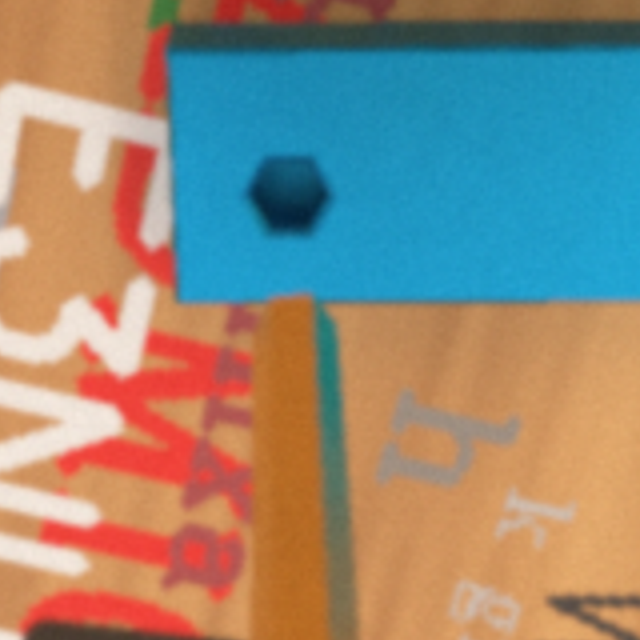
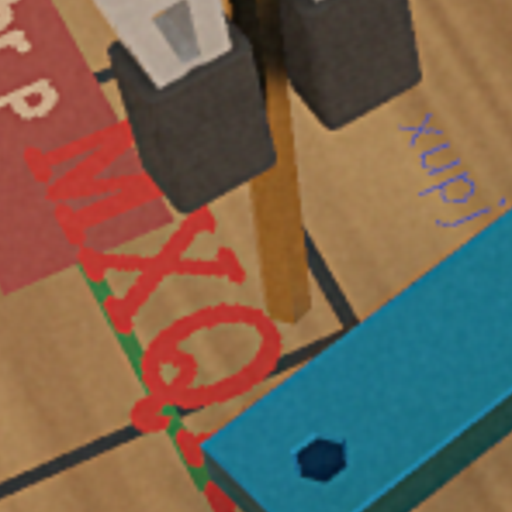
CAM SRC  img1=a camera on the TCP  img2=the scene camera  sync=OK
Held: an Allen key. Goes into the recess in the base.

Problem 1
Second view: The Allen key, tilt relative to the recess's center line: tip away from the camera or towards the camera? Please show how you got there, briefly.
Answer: If it were straight, the Allen key would be seen about 35° from end-on
It's seen about 31° from end-on
Its rear end leans 35 - 31 = 4° towards the camera, so its tip points away from the camera
Final answer: away
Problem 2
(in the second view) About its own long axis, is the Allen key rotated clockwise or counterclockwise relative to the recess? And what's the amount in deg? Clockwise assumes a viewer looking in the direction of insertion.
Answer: 6° counterclockwise
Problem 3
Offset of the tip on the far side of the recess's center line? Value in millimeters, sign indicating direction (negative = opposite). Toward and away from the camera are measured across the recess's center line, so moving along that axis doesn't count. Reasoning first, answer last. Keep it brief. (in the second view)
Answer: The second view: tip at (287, 305), recess at (320, 456)
The first view: tip at (295, 326), recess at (288, 197)
Let g be the gap along the axis, d the offset away from the second view's camera, and s the offset to the right in the second view
s ≈ 0.6 mm
In the second view it looks 16.0 mm out along the axis: 0.53 g + 0.85 d = 16.0
In the first view it looks 7.6 mm out along the axis: 0.29 g - 0.89 d + 0.36 s = 7.6
Solving: g = 28.6 mm, d = 1.0 mm
Final answer: +1.0
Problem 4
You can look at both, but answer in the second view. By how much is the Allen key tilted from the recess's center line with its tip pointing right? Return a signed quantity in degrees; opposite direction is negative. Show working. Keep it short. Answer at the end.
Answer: Tip at (287, 305)
50 mm back along its center line: (253, 17)
If it were straight, that would be at (209, 0)
The difference has a component of 38.3 px right
At about 11.21 px/mm, that's 38.3 / 11.21 = 3.4 mm
Its rear end leans asin(3.4 / 50) = 4° that way, so its tip points left
Final answer: -4
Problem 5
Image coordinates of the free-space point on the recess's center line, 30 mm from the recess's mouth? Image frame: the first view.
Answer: (276, 347)
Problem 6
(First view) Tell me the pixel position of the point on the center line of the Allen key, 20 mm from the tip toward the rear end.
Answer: (300, 490)
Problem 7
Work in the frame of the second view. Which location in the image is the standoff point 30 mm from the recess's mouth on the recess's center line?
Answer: (281, 308)
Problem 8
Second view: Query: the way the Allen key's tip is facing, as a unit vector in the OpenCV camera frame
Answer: [-0.06, 0.47, 0.88]
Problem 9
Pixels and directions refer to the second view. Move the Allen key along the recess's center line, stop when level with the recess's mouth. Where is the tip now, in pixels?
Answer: (323, 447)
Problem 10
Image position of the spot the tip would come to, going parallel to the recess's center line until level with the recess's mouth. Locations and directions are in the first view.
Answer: (303, 188)
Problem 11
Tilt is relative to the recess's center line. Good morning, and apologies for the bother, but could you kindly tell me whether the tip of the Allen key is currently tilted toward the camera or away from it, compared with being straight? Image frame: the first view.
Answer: Toward
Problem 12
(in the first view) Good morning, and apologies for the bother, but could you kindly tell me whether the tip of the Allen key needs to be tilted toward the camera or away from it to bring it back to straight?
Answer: Away
